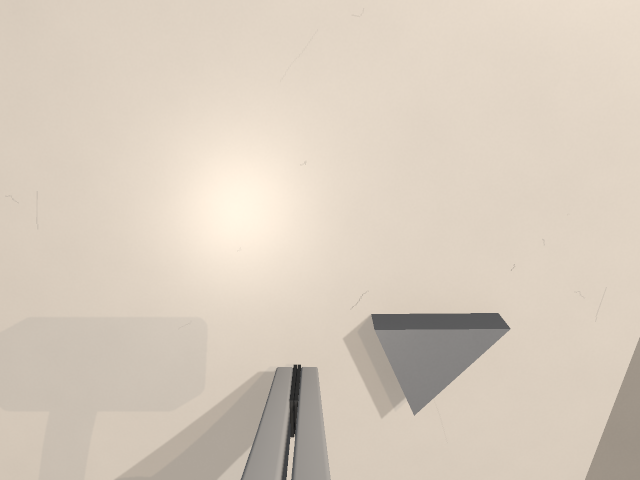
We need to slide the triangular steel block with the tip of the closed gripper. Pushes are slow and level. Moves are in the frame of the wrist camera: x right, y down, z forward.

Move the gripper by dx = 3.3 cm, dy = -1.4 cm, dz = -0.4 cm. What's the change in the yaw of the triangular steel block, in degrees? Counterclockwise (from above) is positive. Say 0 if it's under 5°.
-25
